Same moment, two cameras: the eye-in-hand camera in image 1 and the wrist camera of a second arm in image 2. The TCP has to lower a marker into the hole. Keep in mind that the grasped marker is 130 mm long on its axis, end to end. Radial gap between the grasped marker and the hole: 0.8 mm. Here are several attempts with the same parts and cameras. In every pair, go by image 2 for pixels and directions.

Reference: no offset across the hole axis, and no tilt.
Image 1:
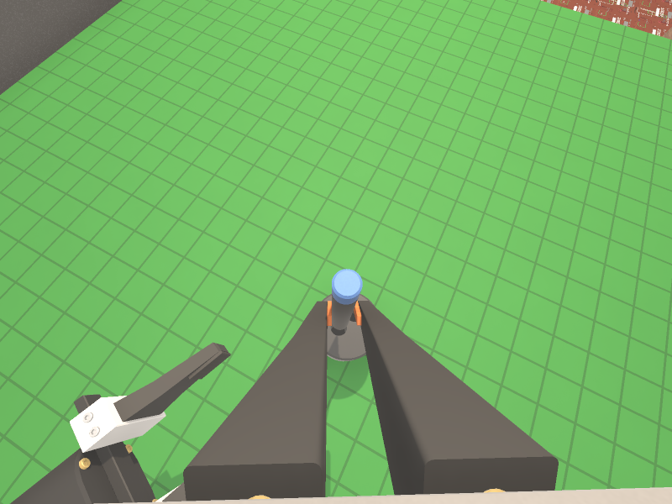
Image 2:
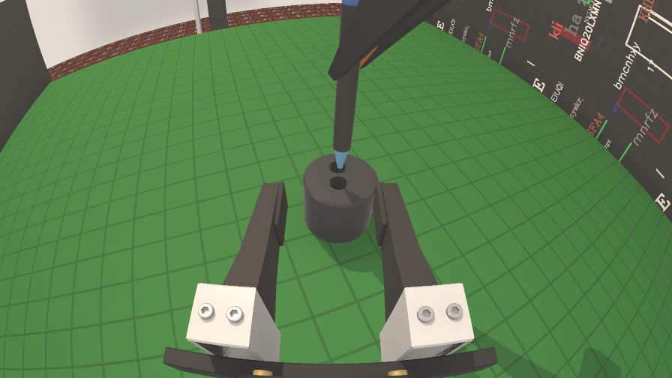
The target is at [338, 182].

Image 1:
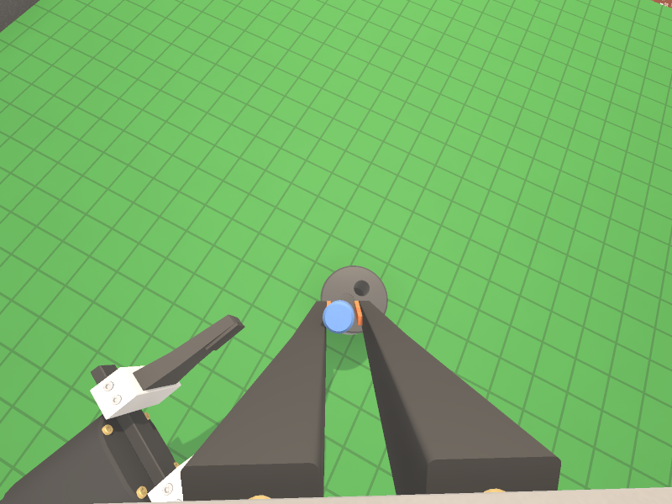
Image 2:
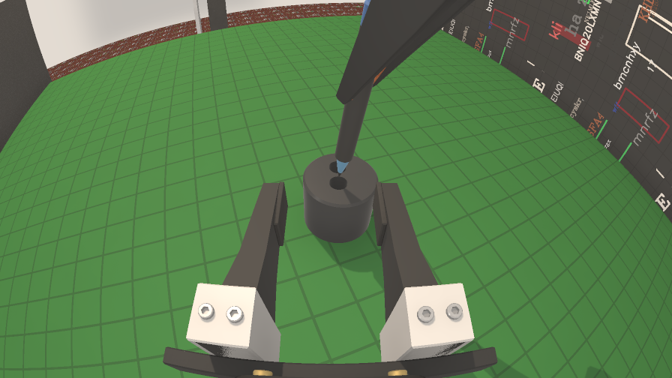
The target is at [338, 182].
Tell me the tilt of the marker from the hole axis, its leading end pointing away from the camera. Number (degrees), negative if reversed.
+11
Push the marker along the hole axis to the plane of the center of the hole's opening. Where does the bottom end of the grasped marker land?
[338, 182]
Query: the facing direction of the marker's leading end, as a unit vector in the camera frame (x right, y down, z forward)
[-0.11, 0.52, 0.85]

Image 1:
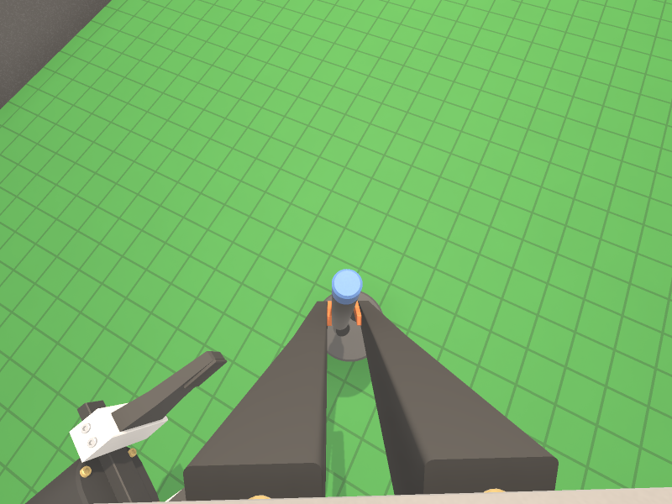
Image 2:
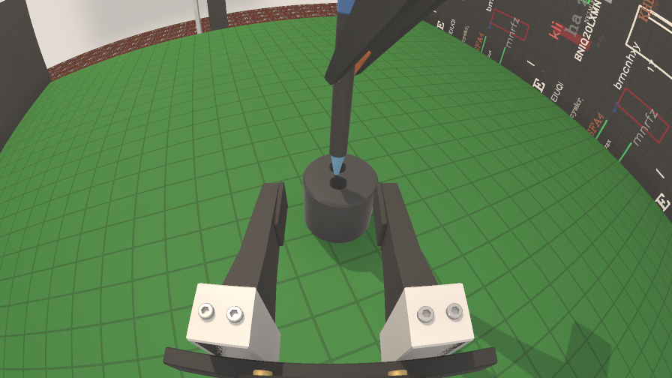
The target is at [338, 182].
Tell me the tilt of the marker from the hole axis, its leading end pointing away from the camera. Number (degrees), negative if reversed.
-5
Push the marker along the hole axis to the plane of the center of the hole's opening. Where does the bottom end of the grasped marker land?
[335, 183]
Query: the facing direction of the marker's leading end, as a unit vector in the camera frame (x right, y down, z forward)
[-0.05, 0.75, 0.66]

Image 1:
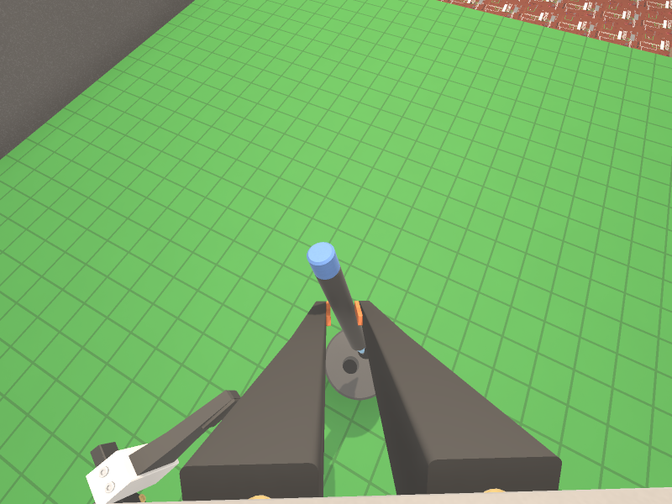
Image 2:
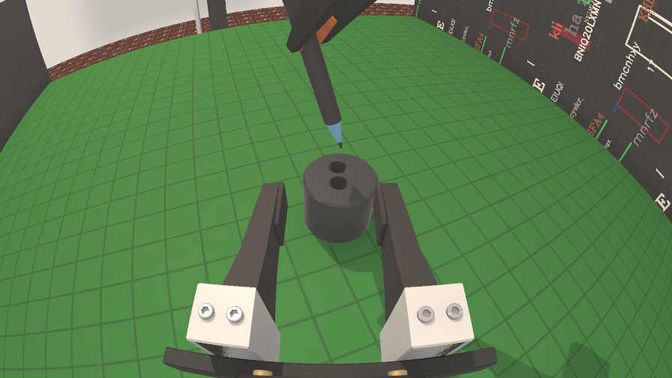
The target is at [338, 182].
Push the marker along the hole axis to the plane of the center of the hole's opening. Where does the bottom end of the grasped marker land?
[339, 172]
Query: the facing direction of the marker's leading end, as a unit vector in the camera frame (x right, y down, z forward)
[0.25, 0.67, 0.70]
